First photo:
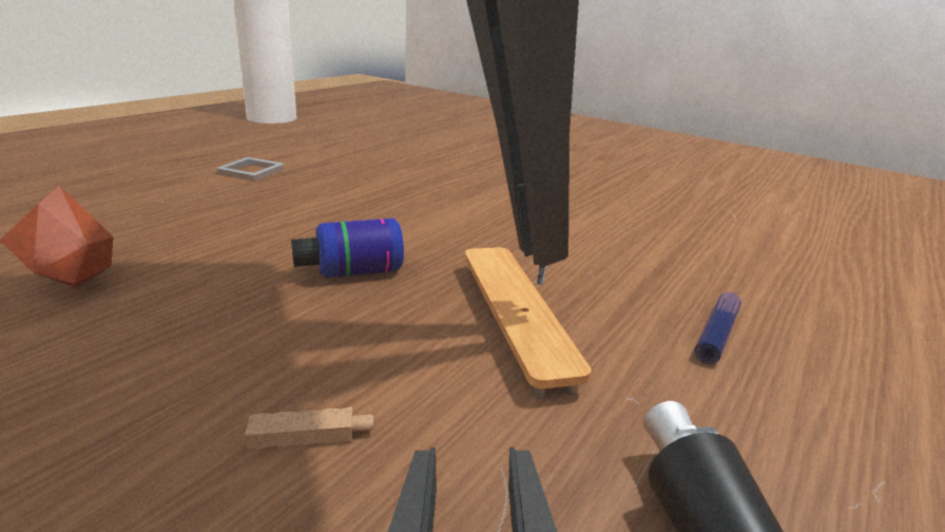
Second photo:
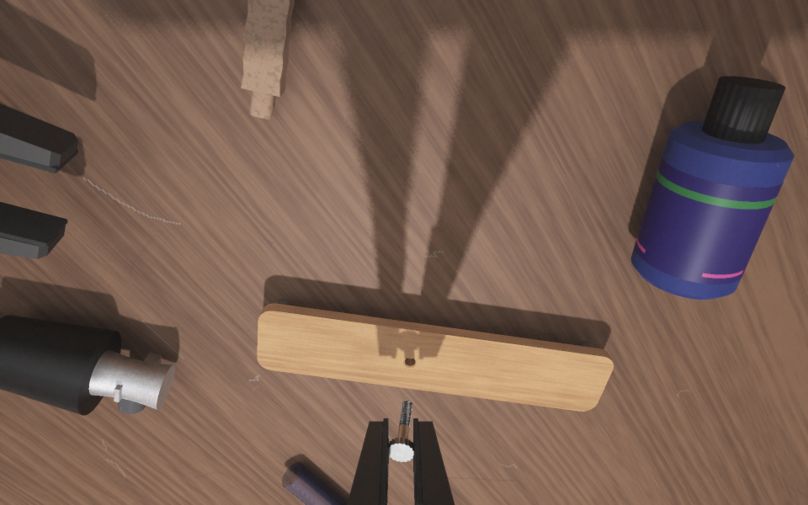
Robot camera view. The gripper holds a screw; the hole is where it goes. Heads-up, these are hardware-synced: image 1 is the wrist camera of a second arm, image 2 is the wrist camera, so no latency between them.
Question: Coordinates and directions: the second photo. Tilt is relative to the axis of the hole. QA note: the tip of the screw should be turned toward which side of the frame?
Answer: Left
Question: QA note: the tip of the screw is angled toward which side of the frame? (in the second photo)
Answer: Right
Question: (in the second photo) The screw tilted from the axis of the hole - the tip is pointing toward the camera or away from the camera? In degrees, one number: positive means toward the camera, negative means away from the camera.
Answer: 0
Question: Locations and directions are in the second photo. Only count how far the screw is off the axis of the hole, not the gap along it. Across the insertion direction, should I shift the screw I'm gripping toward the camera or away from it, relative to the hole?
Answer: I should shift it toward the camera.
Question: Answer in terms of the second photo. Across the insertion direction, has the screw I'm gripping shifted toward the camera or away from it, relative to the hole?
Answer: It has shifted away from the camera.
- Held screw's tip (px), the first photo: [539, 283]
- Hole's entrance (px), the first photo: [525, 309]
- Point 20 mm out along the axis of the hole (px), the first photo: [529, 266]
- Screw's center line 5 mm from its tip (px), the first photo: [541, 273]
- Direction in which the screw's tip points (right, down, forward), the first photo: [-0.09, 0.85, 0.51]
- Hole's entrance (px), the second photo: [410, 362]
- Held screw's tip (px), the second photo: [407, 403]
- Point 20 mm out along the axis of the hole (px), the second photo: [409, 411]
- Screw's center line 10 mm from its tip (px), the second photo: [403, 430]
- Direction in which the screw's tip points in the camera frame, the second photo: [0.11, -0.49, 0.87]
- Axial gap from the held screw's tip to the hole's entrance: 11.9 mm
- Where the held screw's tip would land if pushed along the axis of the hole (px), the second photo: [408, 375]
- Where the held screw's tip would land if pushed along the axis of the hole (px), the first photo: [536, 308]
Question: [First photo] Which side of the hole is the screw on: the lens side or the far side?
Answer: the far side
